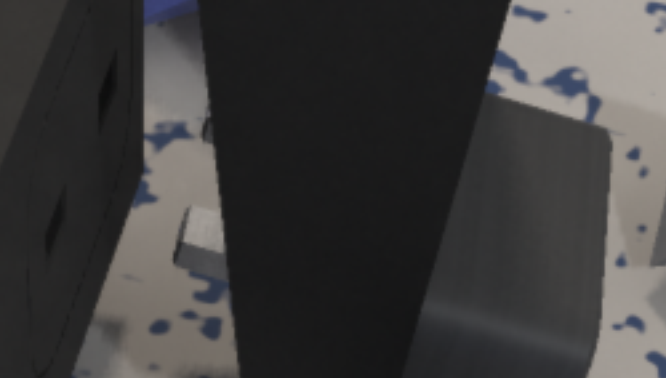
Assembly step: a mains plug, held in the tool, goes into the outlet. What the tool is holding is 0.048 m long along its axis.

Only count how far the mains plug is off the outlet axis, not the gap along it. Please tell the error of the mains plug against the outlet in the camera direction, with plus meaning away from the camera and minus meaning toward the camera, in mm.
+21.3 mm

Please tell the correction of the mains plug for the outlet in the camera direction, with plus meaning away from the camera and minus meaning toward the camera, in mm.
-21.3 mm

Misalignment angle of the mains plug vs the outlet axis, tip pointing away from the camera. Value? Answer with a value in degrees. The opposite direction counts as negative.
-12

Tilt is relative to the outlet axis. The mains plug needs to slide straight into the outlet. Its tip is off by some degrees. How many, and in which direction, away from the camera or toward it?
12 degrees, toward the camera.

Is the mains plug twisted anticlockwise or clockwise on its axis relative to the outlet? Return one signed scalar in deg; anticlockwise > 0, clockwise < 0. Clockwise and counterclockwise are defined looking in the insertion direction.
-3

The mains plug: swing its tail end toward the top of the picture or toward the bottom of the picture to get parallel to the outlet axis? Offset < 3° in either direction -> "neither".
Up

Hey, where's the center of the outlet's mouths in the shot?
(82, 158)

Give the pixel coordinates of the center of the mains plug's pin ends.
(193, 171)

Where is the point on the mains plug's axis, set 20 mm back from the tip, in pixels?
(356, 219)

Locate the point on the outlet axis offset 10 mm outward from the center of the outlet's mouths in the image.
(171, 174)

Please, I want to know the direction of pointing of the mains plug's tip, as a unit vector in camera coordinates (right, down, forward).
[-0.96, -0.27, -0.10]

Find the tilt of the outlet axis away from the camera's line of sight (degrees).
79

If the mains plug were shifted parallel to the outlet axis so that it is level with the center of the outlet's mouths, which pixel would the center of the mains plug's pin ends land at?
(118, 158)

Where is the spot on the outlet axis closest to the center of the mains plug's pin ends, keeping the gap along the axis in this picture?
(162, 172)

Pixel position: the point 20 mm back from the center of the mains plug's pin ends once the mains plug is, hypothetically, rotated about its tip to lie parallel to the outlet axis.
(361, 201)
